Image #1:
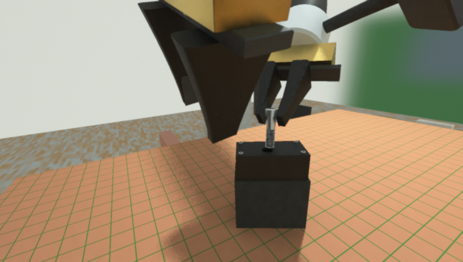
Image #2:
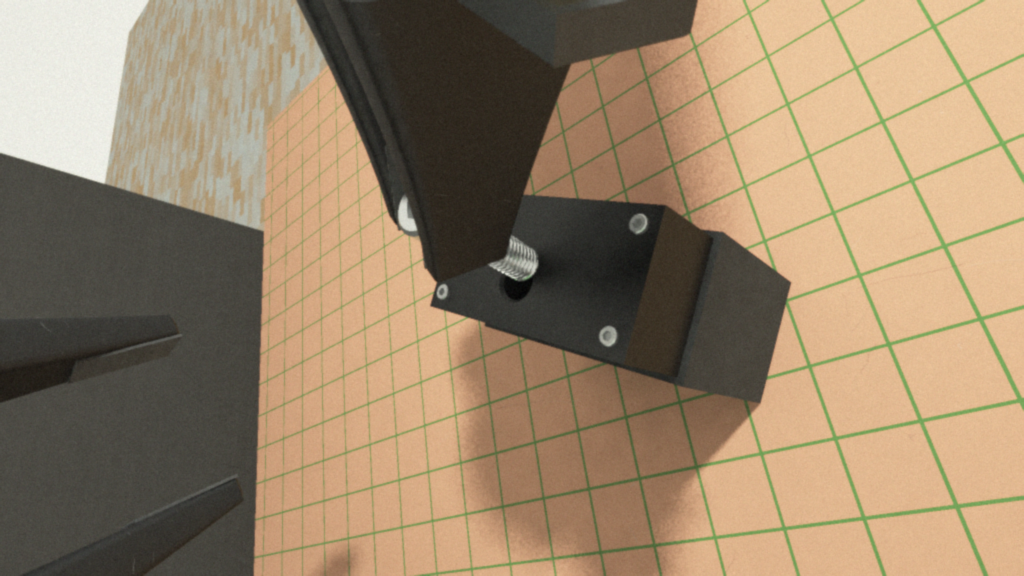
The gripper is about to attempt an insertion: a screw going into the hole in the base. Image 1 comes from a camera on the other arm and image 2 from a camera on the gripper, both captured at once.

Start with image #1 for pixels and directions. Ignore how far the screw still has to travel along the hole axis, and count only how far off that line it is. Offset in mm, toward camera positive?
-5.2 mm
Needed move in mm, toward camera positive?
5.2 mm
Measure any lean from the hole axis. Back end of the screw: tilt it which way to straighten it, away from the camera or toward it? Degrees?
Toward the camera, 6°
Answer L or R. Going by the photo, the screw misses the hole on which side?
R
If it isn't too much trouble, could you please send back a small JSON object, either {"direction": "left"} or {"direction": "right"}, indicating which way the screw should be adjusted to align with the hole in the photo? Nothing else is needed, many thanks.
{"direction": "left"}
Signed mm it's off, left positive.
-2.3 mm
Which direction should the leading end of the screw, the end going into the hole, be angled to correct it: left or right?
right
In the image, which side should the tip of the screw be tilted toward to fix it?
Right
